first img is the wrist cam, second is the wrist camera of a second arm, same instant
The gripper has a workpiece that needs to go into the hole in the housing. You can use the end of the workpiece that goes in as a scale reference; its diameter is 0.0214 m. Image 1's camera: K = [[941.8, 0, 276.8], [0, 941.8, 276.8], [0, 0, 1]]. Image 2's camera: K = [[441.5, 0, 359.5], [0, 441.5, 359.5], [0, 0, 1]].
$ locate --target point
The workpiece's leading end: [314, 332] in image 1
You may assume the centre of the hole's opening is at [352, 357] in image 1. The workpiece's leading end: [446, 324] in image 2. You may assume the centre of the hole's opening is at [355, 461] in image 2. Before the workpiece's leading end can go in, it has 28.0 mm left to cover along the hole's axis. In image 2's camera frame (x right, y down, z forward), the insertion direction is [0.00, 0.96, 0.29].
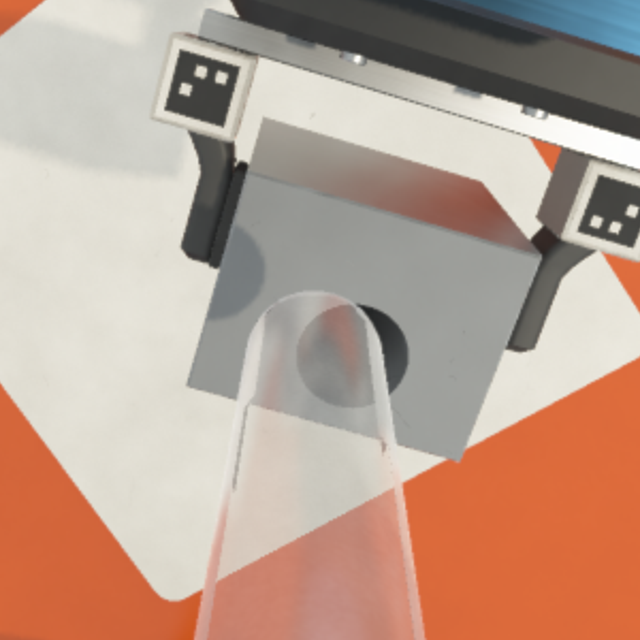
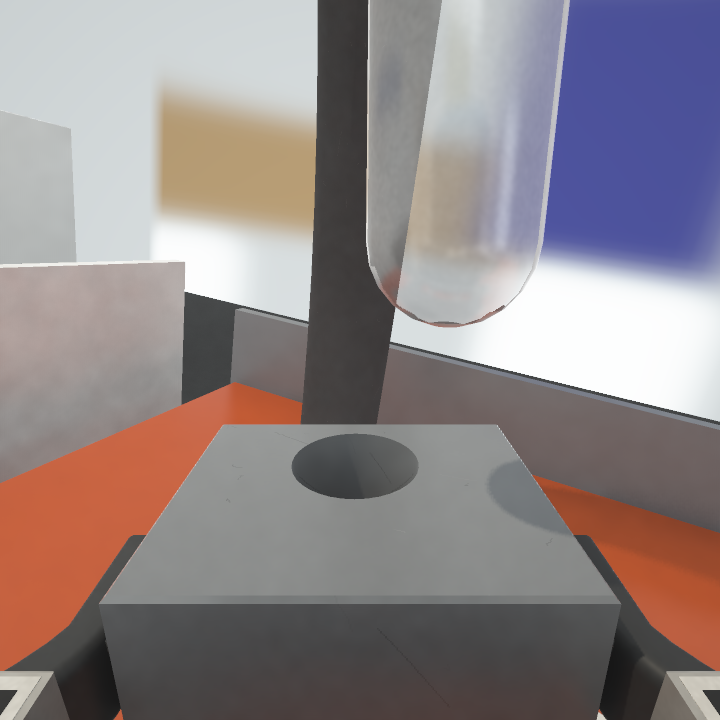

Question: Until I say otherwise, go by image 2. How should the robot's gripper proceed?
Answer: Move the workpiece 13.3 mm to the left and 12.4 mm further from the camera. Then guide it straight in.
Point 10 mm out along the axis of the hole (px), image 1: [354, 377]
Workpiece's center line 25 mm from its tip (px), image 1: [313, 401]
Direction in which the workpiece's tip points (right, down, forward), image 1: [0.04, -0.34, 0.94]
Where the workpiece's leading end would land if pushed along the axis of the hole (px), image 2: [435, 507]
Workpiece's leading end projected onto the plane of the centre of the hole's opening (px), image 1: [313, 279]
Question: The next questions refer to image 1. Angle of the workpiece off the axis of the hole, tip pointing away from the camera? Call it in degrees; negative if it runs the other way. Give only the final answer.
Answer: -1
